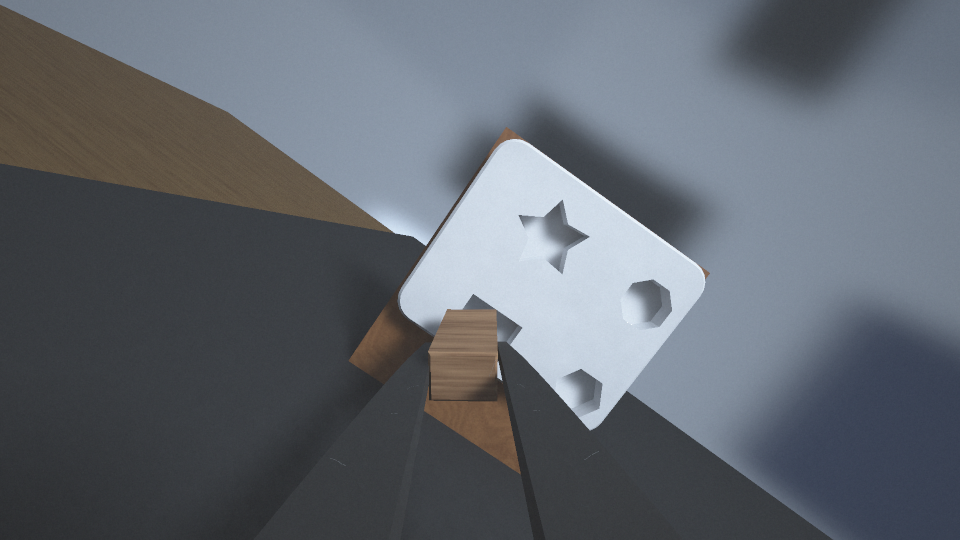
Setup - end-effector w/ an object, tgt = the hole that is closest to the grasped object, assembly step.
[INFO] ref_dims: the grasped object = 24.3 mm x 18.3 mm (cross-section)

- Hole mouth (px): [484, 330]
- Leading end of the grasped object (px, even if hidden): [471, 326]
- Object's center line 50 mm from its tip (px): [464, 367]
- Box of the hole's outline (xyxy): [445, 293, 522, 366]
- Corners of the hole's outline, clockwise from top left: [473, 293], [522, 327], [494, 366], [445, 332]
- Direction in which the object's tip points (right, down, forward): [0.03, -0.16, 0.99]
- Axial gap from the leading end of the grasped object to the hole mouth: 11.0 mm
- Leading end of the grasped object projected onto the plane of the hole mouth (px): [472, 321]
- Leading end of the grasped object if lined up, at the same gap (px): [484, 336]

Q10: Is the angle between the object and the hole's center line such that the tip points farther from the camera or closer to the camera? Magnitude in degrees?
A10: Closer, 2 deg

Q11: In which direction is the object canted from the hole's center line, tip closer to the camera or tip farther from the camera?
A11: Closer

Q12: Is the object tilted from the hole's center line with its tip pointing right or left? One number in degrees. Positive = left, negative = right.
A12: -1

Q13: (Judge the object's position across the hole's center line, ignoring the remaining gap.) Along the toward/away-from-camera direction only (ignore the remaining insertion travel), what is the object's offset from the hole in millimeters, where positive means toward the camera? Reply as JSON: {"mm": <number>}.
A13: {"mm": 4.5}

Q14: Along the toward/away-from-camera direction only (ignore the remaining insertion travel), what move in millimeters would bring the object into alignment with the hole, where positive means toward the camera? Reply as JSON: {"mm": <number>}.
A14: {"mm": -4.5}

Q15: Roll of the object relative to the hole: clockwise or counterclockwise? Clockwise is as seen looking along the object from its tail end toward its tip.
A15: Counterclockwise

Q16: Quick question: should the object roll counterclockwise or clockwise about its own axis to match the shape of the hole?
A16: Clockwise
